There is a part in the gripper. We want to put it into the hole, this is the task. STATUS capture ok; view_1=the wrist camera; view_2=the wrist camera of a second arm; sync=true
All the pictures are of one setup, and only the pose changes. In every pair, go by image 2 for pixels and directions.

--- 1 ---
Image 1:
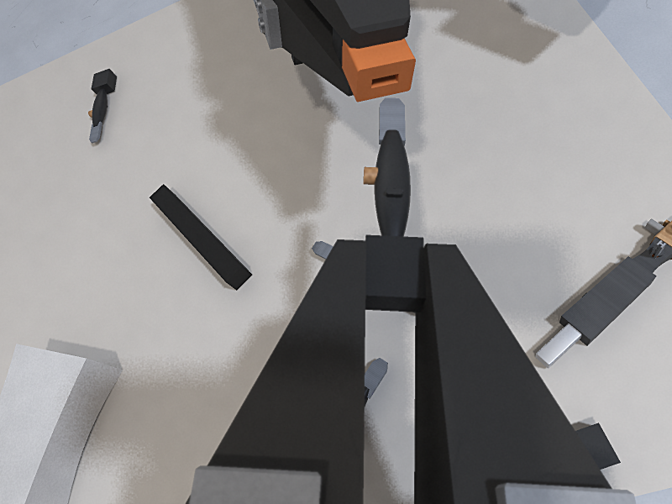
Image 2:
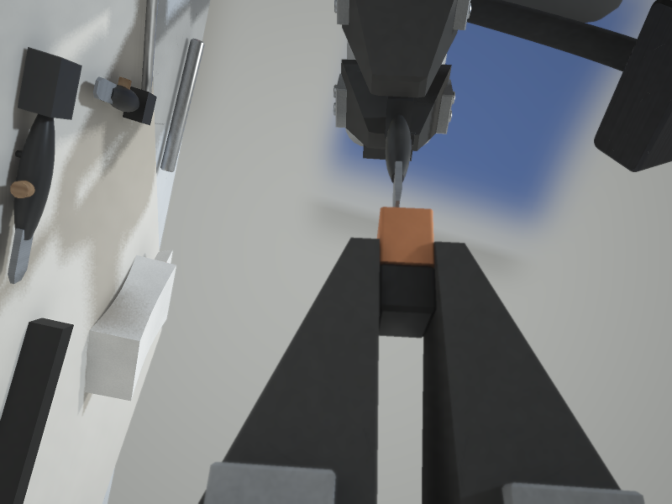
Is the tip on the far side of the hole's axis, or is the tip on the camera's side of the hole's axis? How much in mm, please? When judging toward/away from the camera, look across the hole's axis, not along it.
0 mm
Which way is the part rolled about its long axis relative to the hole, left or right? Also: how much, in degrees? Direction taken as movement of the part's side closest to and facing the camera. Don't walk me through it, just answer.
0 deg

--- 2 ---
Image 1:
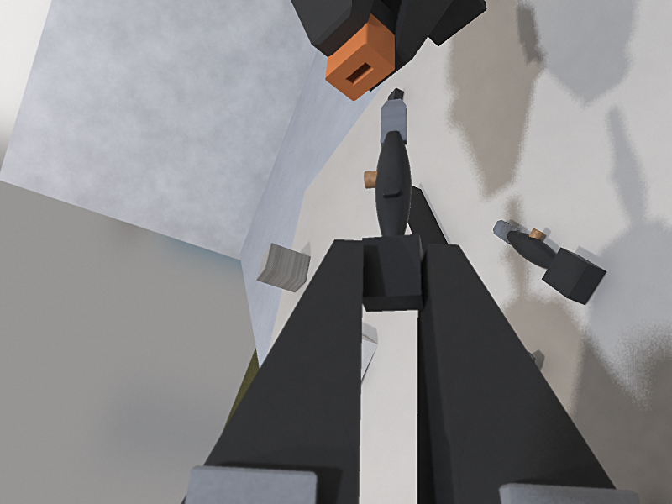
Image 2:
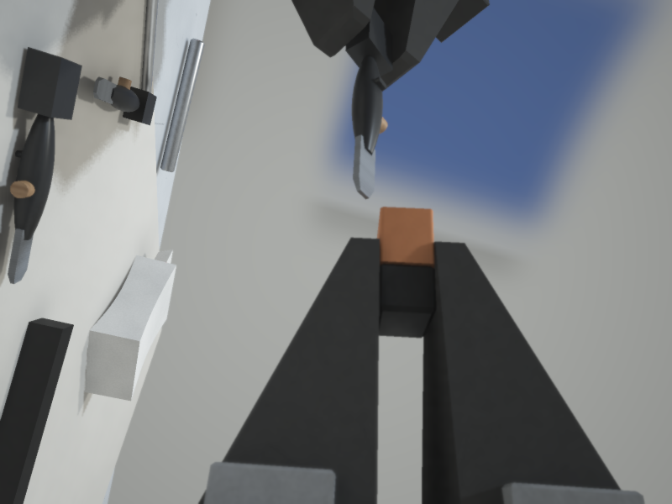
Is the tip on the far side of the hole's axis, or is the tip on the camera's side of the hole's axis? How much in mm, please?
4 mm to the camera's side
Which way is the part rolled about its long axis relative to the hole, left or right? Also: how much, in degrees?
34 deg left

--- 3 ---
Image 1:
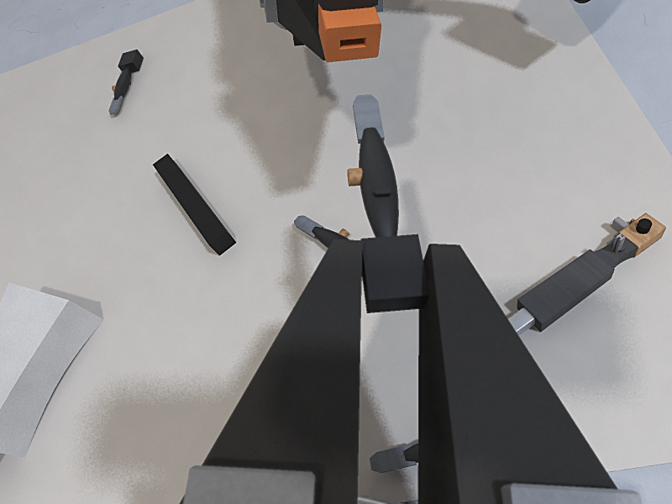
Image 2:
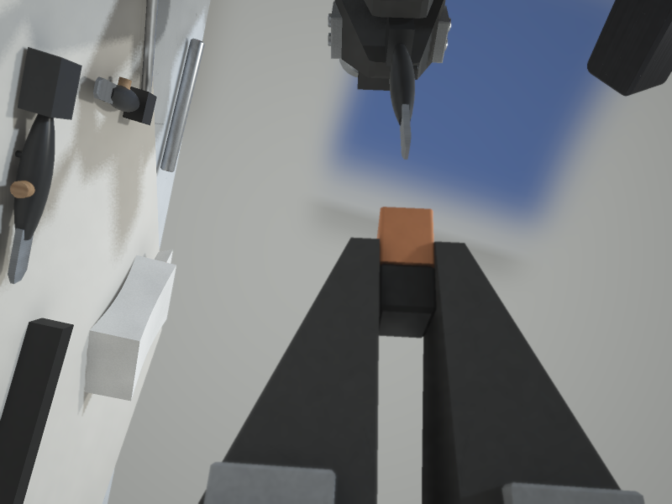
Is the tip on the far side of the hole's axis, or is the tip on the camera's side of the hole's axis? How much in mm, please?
2 mm to the far side
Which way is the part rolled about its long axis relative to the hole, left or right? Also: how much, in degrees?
1 deg right
